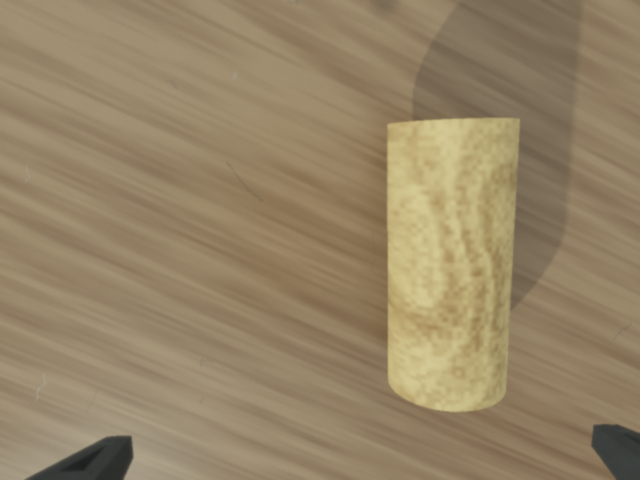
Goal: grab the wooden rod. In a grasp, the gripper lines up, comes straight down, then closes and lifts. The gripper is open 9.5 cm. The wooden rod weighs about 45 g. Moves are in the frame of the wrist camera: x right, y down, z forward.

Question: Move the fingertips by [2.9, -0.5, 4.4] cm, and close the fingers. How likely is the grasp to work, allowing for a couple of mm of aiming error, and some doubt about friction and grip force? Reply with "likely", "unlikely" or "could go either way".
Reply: likely

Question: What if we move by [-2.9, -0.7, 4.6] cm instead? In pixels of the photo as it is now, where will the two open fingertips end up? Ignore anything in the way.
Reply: [98, 355] and [411, 348]

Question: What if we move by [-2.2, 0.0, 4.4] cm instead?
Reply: [117, 381] and [434, 374]

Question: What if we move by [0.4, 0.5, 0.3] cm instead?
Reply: [155, 460] and [599, 449]

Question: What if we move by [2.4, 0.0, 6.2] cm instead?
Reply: [278, 365] and [558, 359]
